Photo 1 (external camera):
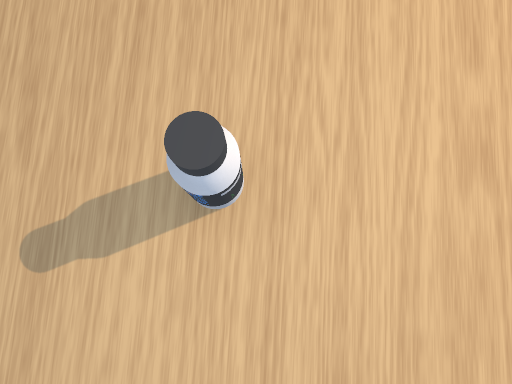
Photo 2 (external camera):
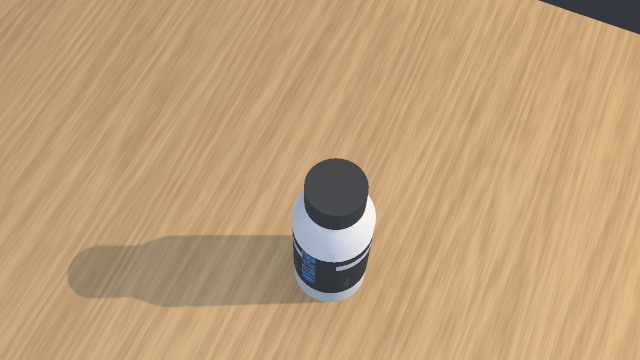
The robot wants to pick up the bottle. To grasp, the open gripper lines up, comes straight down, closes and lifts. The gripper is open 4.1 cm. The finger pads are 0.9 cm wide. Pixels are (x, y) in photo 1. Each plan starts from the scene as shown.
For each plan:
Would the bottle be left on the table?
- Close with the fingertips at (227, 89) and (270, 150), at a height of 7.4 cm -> Yes.
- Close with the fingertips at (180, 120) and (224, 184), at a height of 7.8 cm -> No.
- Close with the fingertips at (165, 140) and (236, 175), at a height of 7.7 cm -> No.
